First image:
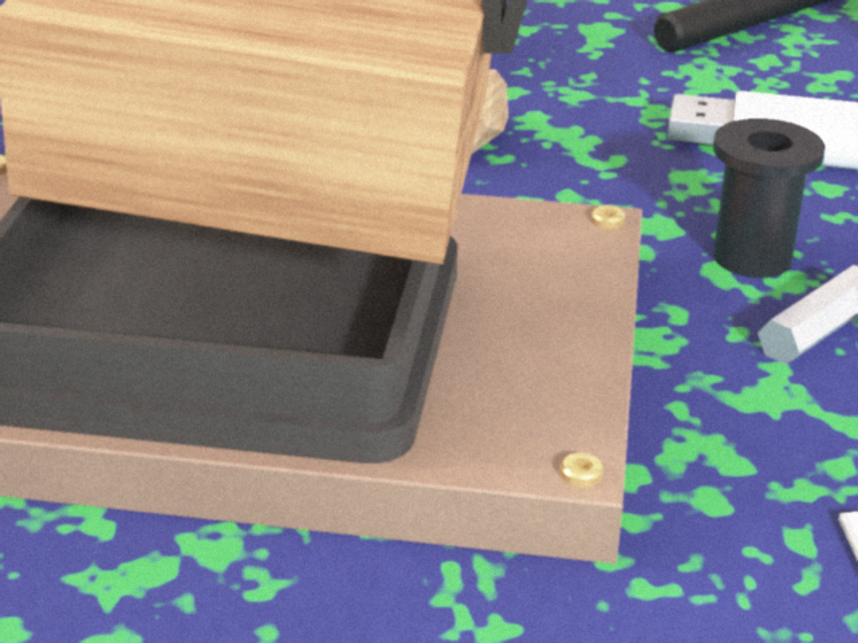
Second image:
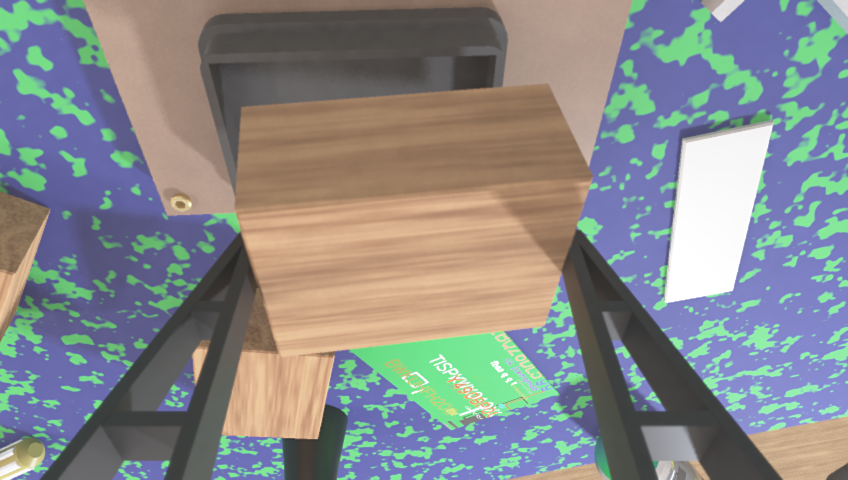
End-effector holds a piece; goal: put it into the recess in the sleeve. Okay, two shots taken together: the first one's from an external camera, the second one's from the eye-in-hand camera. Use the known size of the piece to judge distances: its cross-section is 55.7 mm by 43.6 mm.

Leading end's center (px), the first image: [264, 144]
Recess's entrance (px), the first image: [205, 249]
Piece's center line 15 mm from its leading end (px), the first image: [267, 46]
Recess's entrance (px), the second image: [360, 151]
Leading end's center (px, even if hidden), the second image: [399, 180]
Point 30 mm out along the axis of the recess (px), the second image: [360, 244]
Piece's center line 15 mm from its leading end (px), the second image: [408, 234]
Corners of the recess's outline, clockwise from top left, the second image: [208, 63], [496, 55], [479, 219], [251, 228]
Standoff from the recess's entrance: 15.2 mm
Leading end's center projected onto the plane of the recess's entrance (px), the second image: [396, 137]
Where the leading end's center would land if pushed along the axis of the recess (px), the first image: [268, 241]
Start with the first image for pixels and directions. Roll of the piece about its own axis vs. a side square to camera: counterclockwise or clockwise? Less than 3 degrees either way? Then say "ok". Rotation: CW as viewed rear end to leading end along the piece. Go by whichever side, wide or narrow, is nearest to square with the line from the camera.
Clockwise
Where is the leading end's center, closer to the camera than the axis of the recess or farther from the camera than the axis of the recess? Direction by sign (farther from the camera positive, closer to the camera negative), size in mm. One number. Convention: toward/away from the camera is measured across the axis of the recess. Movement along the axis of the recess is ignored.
1.2
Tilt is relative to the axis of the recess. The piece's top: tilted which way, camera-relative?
Toward the camera.
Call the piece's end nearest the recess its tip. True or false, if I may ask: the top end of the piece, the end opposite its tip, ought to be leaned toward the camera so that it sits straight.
False
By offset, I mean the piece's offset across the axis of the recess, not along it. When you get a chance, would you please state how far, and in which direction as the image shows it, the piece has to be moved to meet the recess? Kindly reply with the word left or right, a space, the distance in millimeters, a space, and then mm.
left 8.9 mm
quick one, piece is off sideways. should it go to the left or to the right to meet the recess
to the left
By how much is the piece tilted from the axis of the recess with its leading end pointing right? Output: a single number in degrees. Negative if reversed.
-3
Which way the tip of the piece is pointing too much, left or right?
It points too much to the left.
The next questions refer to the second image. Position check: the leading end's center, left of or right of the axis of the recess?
Right
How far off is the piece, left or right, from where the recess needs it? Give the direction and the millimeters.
8.2 mm right
